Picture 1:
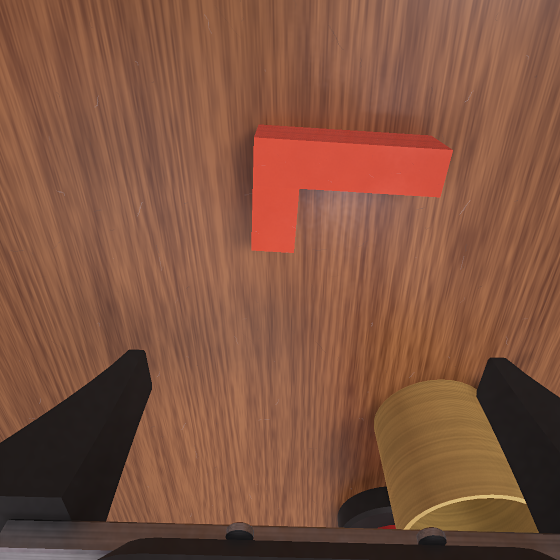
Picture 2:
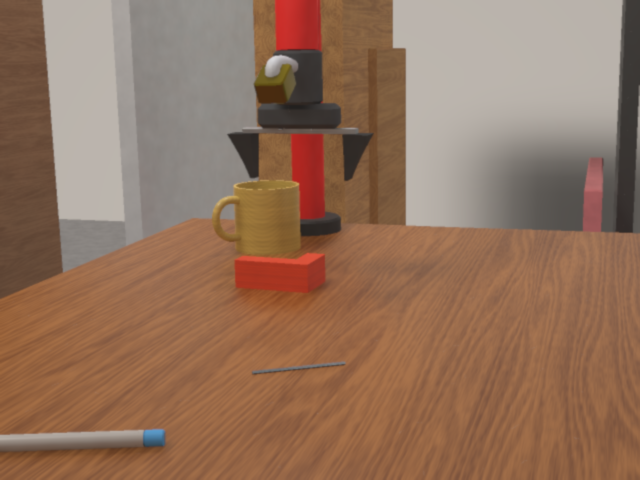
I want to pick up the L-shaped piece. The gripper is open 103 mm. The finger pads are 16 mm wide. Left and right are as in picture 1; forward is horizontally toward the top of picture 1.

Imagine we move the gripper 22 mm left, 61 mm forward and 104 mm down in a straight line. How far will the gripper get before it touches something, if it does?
About 97 mm
